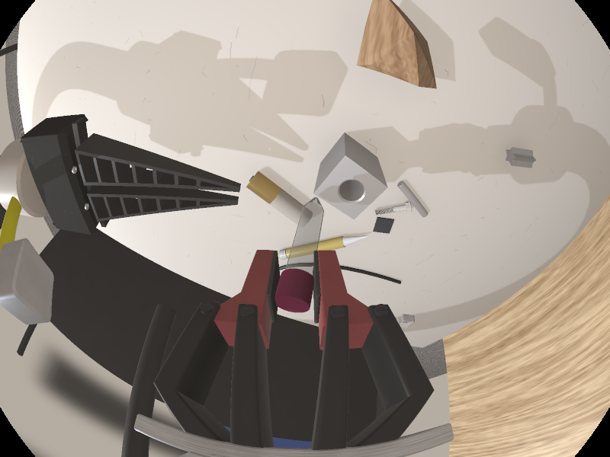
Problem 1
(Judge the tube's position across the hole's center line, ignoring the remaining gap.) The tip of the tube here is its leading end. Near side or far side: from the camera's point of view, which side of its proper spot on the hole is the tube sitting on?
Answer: Far side
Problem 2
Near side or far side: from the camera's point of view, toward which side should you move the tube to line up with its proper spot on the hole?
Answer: Near side
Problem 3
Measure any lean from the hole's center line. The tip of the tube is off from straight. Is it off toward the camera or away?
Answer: toward
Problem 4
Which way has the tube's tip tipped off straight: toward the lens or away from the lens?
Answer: Toward the lens, by 3°.
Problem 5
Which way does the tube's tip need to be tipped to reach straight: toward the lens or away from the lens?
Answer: Away from the lens, by 3°.
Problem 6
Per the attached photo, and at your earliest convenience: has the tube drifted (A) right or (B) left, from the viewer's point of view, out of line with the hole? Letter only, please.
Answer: B
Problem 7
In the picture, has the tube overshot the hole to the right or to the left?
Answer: It has overshot to the left.
